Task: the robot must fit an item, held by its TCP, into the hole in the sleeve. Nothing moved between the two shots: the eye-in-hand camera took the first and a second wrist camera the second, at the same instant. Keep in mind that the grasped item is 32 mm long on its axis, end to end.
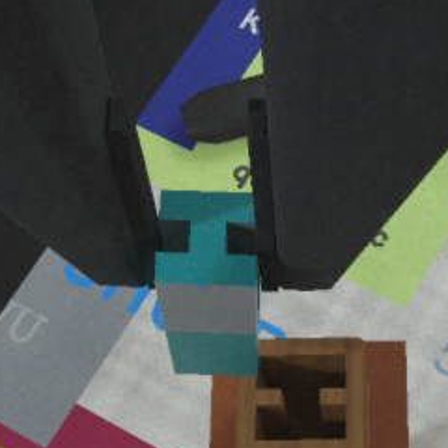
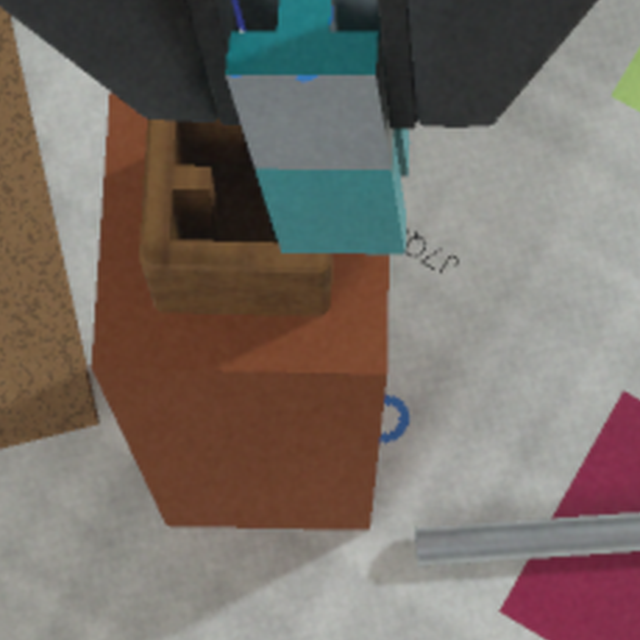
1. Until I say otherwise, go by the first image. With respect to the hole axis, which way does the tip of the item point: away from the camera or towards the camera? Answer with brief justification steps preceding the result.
If it were straight, the item would be seen about 24° from end-on
It's seen about 18° from end-on
Its top leans 24 - 18 = 6° towards the camera, so its tip points away from the camera
Answer: away

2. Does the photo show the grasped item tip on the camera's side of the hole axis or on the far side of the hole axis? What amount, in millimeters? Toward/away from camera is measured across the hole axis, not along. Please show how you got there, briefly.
The first image: tip at (218, 335), hole at (300, 396)
The second image: tip at (346, 196), hole at (238, 178)
Let g be the gap along the axis, d the offset away from the first image's camera, and s the offset to the right in the first image
s ≈ -8.0 mm
In the first image it looks 9.4 mm out along the axis: 0.35 g + 0.93 d + 0.06 s = 9.4
In the second image it looks -2.6 mm out along the axis: 0.32 g - 0.94 d - 0.09 s = -2.6
Solving: g = 9.9 mm, d = 6.9 mm
Answer: far side, 6.9 mm

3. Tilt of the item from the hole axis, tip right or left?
left

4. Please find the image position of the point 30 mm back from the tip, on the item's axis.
(208, 246)

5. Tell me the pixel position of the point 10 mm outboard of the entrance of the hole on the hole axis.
(294, 368)

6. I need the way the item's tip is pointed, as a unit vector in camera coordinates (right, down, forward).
[0.01, 0.33, 0.94]

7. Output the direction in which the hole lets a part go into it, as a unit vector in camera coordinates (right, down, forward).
[0.10, 0.41, 0.91]

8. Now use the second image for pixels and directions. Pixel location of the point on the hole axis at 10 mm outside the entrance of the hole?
(233, 140)

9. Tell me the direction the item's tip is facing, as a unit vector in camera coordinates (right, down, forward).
[0.07, 0.42, 0.91]

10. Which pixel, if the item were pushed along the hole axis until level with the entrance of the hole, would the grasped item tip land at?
(345, 231)

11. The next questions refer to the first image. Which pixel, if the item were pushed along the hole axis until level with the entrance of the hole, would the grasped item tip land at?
(227, 364)
